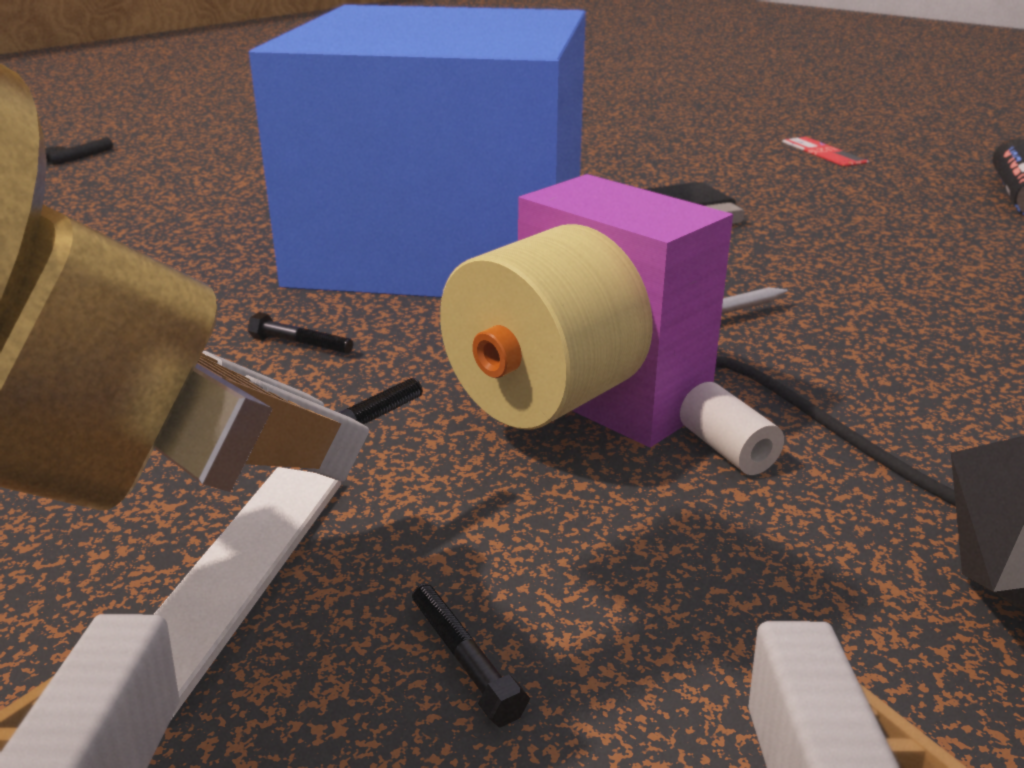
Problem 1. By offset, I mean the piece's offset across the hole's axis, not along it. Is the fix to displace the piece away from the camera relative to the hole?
No
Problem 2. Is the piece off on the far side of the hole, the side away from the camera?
Yes
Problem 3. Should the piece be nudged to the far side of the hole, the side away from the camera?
No
